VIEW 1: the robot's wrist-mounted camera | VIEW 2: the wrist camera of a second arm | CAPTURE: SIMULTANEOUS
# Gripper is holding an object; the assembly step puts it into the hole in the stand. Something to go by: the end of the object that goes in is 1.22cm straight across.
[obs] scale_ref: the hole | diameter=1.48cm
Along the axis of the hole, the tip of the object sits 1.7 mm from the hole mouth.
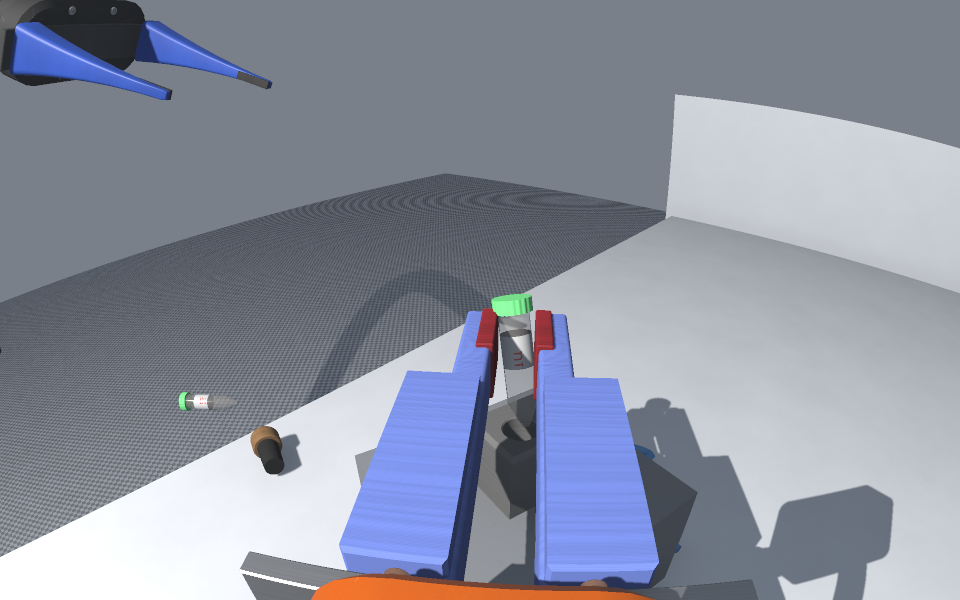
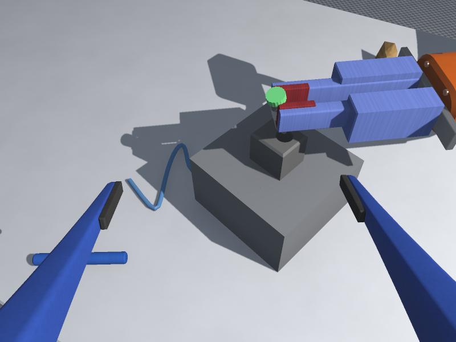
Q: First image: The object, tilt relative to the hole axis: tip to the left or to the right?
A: Right
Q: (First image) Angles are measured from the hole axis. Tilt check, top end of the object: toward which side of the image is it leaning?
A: Left
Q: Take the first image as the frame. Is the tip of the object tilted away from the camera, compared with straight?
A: No
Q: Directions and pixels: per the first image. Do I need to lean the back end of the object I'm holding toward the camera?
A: Yes.
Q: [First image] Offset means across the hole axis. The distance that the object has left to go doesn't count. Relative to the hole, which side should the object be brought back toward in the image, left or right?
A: Left
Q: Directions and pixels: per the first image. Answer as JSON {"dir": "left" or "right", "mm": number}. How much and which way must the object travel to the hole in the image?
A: {"dir": "left", "mm": 2.0}
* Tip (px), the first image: [525, 425]
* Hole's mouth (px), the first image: [520, 428]
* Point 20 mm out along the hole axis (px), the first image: [522, 387]
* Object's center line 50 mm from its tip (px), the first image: [512, 303]
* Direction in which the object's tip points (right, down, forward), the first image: [0.12, 0.98, 0.15]
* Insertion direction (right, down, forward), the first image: [0.01, 0.91, 0.41]
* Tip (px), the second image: [284, 132]
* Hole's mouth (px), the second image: [284, 135]
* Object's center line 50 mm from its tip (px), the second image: [275, 96]
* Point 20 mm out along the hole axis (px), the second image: [286, 118]
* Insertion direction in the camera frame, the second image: [0.02, 0.62, 0.78]
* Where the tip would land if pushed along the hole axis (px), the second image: [284, 133]
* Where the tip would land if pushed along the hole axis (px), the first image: [525, 428]
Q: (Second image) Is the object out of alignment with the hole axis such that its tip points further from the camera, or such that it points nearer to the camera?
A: Further
